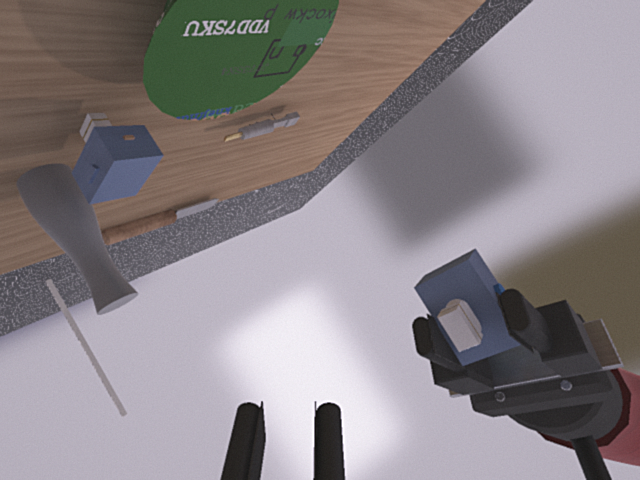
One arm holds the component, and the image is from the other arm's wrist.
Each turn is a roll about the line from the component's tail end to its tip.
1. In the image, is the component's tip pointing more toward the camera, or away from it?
toward
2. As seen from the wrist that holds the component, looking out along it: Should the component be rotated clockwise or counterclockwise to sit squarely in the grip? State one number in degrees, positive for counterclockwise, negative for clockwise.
7
